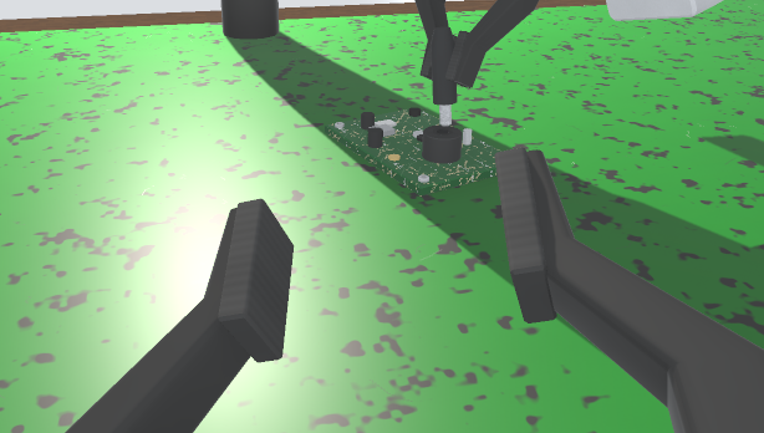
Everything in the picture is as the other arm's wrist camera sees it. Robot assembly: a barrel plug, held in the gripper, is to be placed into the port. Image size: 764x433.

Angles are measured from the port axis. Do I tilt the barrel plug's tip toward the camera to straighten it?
No.
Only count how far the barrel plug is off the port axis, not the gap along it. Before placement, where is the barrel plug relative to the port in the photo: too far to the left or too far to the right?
It's too far to the right.
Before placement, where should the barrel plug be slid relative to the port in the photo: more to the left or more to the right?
It should be slid more to the left.
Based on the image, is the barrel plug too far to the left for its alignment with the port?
No
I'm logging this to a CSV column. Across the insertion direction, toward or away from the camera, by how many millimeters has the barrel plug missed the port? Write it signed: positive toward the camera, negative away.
-7.9
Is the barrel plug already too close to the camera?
No
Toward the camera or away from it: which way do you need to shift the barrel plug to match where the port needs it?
Toward
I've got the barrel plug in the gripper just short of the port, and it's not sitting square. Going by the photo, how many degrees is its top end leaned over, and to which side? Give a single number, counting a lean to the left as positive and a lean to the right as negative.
5°
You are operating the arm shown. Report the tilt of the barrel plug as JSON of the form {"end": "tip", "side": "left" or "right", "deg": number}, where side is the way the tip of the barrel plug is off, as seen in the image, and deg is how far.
{"end": "tip", "side": "right", "deg": 5}
